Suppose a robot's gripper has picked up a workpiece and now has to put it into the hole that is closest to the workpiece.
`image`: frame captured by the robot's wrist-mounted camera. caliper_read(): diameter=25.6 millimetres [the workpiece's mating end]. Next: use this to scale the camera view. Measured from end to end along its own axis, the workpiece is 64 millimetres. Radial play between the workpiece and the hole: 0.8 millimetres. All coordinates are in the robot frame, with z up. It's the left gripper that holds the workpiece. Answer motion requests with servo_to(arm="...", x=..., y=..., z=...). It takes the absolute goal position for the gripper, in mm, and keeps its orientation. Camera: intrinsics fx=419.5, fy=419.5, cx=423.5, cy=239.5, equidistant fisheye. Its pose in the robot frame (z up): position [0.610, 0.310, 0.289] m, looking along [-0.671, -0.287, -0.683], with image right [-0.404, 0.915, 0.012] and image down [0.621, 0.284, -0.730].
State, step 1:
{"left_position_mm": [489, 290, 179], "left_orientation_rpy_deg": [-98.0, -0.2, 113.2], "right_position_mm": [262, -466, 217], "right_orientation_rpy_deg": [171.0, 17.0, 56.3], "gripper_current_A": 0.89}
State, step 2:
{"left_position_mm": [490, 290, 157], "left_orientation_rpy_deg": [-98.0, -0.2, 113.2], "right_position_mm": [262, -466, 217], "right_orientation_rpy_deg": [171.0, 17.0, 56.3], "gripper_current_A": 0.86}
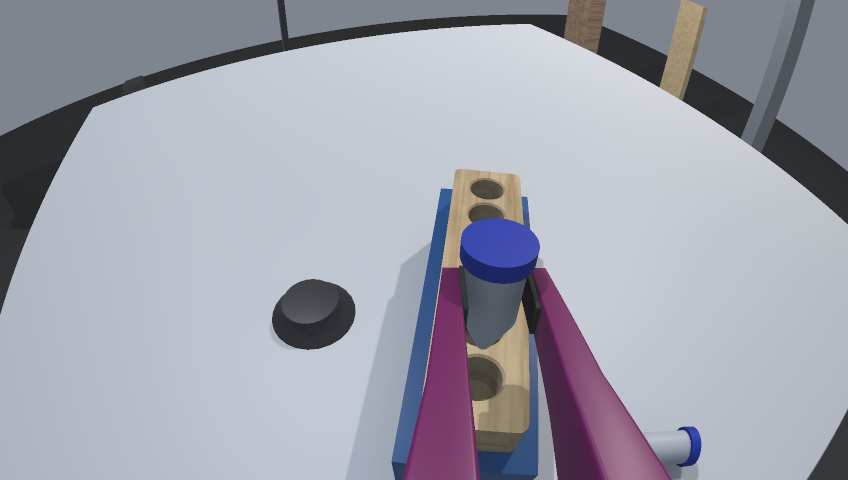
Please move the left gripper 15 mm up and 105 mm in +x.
servo_to(arm="left", x=595, y=290, z=172)

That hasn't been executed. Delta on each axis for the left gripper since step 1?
[1, 0, -22]
